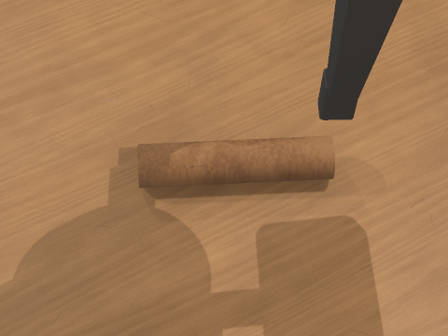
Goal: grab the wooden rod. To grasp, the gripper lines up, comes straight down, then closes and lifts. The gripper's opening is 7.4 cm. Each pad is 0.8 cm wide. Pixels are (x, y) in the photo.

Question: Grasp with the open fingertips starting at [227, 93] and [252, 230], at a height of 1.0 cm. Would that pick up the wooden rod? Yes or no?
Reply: Yes
